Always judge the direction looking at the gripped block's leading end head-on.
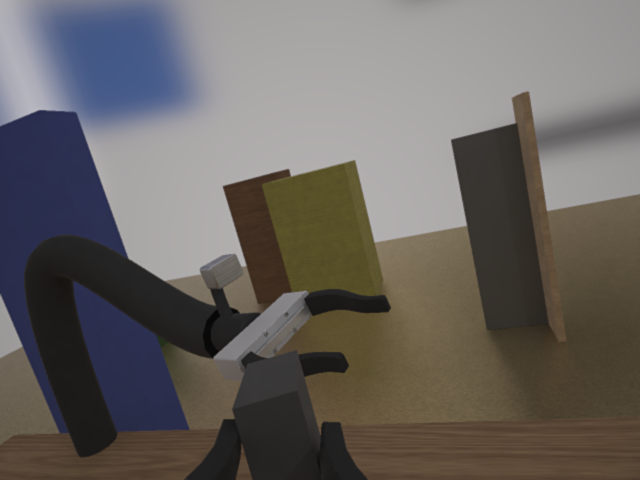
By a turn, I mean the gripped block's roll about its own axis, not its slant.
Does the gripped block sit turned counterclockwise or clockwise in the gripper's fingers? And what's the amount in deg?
clockwise, 19°
